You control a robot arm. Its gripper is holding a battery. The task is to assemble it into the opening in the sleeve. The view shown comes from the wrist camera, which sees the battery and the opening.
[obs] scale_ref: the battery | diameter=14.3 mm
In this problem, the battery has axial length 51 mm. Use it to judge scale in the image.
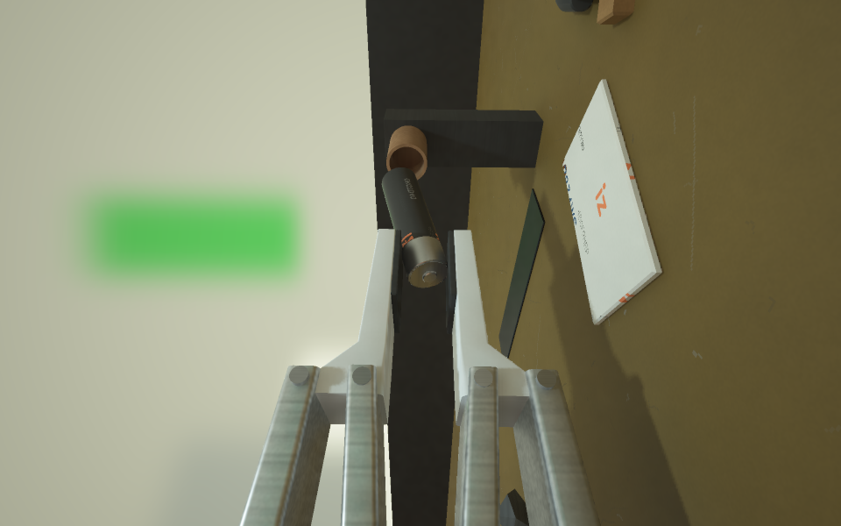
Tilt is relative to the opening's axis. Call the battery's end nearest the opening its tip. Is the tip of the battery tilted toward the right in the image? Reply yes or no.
no
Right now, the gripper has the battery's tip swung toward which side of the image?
Left
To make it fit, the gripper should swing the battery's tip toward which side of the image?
Right
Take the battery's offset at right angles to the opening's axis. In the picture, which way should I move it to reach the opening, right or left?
right
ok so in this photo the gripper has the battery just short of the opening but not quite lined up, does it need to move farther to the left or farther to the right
farther to the right
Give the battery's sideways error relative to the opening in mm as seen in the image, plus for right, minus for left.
-2.5 mm
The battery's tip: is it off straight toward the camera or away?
Toward, by 12°.
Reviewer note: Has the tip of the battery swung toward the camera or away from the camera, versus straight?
The tip has swung 12° toward the camera.
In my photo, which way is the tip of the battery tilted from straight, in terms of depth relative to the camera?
Toward the camera
